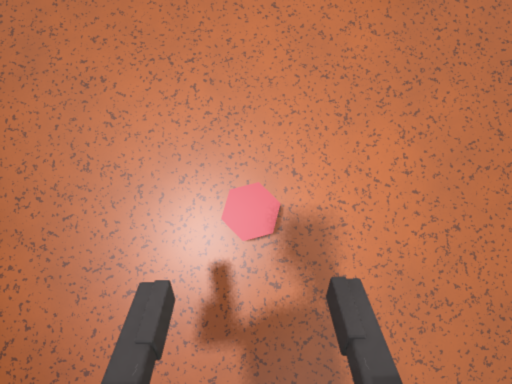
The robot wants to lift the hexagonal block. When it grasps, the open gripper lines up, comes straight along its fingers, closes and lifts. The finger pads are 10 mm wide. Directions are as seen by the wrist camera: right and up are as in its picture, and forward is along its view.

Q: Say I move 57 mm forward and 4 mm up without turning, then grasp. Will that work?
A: No

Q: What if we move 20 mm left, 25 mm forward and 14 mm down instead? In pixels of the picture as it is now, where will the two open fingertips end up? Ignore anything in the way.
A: (146, 301) and (272, 298)

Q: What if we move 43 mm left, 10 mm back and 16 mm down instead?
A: (43, 346) and (215, 342)

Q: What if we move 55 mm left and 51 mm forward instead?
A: (104, 258) and (210, 256)

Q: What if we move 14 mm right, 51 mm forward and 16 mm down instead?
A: (224, 285) and (328, 283)
